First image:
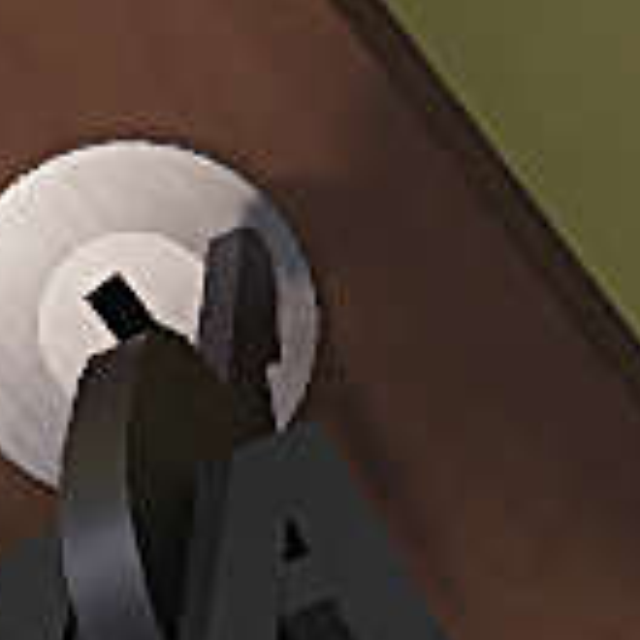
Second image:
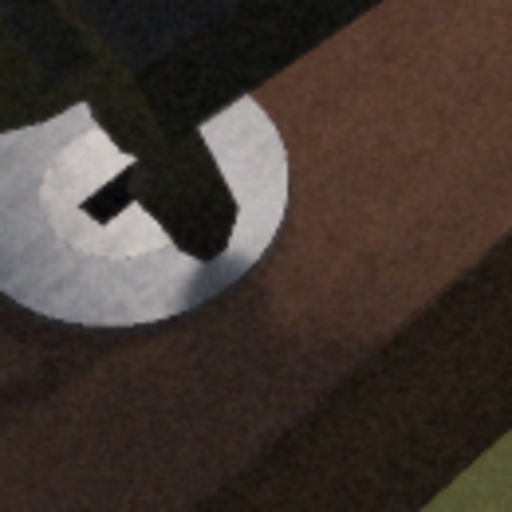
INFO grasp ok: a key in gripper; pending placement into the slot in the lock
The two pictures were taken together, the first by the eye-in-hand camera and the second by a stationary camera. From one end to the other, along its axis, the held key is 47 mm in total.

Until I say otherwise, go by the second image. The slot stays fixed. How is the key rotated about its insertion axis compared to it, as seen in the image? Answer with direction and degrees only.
clockwise 11 degrees
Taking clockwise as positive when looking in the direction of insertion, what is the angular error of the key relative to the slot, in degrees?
11°
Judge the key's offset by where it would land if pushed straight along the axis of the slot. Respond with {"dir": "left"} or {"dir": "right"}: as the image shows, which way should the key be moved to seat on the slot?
{"dir": "left"}
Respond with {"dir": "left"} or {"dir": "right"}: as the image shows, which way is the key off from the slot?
{"dir": "right"}
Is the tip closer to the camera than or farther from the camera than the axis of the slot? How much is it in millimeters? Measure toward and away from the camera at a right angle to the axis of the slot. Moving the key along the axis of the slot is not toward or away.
closer, 8.1 mm
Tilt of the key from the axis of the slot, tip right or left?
right
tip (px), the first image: (249, 249)
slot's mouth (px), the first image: (132, 324)
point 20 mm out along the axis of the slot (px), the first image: (101, 456)
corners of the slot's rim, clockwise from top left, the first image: (83, 296), (118, 270), (181, 352), (146, 378)
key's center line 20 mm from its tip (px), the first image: (234, 430)
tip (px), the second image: (208, 246)
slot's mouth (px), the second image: (124, 189)
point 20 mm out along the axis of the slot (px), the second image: (84, 19)
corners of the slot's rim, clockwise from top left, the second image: (77, 206), (146, 150), (172, 171), (103, 227)
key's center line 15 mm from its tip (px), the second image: (144, 127)
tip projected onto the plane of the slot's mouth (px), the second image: (211, 261)
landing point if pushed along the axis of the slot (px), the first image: (250, 240)
